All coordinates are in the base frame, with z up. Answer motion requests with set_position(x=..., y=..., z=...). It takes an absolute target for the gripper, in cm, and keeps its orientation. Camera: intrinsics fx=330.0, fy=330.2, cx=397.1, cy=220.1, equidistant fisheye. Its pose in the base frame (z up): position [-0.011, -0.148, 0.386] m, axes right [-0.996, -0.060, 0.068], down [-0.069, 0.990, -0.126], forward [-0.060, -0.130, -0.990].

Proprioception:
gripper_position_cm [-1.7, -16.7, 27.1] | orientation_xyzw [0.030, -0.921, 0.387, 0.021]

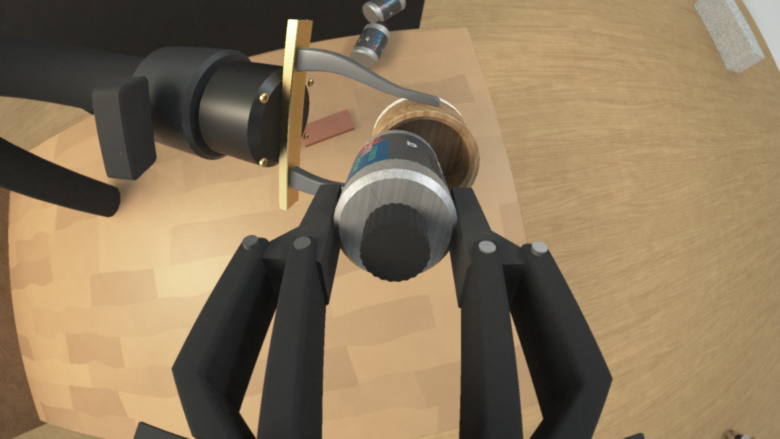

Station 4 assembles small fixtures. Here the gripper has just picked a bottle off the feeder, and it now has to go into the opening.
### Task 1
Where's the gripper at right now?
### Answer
[-1.7, -16.7, 27.1]
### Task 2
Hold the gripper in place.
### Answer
set_position(x=-1.7, y=-16.7, z=27.1)
